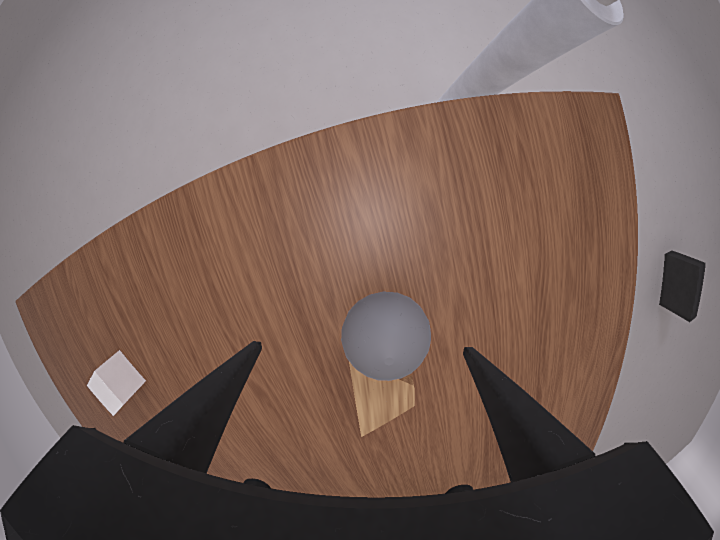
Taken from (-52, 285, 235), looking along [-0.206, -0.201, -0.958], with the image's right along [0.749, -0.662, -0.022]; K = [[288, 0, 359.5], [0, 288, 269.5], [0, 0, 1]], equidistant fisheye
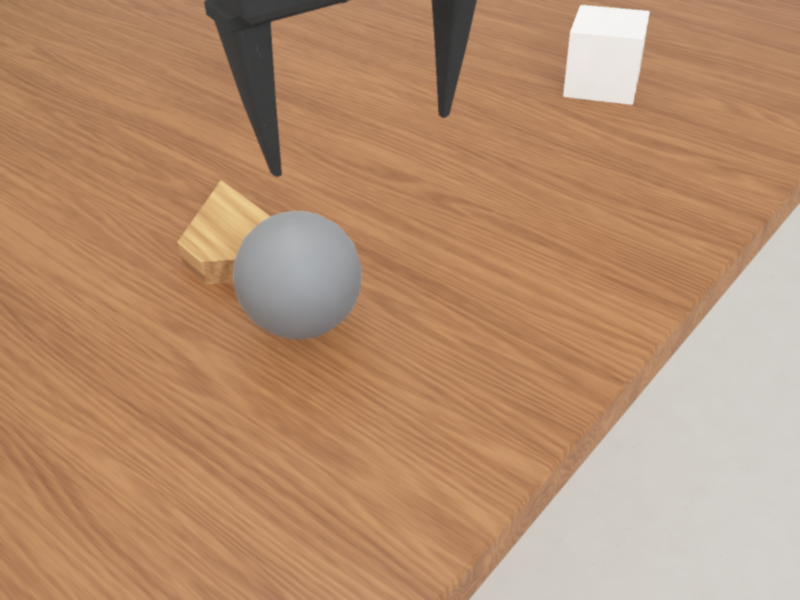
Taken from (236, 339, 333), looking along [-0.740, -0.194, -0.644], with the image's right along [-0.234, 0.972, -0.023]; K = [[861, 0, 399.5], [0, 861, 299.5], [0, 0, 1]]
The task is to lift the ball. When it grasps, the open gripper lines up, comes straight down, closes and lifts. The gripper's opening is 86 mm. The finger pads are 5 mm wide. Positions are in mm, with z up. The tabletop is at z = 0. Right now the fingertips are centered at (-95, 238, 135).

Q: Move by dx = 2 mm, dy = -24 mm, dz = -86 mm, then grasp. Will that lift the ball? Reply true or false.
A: false

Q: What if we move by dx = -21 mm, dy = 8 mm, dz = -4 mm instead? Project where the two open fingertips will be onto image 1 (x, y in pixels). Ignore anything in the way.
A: (226, 351) and (412, 362)

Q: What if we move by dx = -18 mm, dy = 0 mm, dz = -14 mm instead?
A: (249, 349) and (424, 356)
